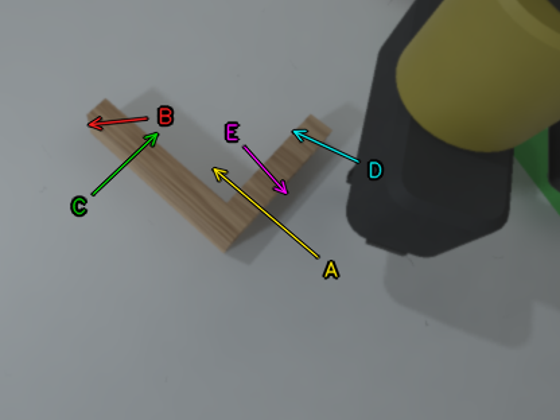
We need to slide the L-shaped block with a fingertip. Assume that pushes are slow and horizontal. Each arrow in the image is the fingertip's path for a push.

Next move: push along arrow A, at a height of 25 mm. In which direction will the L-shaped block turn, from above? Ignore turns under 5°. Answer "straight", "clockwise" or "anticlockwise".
straight
